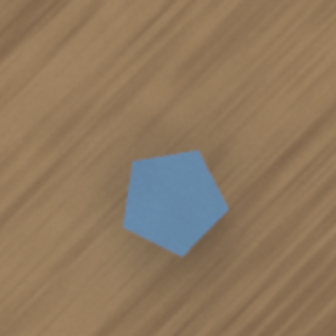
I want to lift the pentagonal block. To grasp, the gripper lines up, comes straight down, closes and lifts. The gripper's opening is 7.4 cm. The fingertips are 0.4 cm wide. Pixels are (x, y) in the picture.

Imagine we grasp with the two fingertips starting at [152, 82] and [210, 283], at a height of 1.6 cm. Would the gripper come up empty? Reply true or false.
false
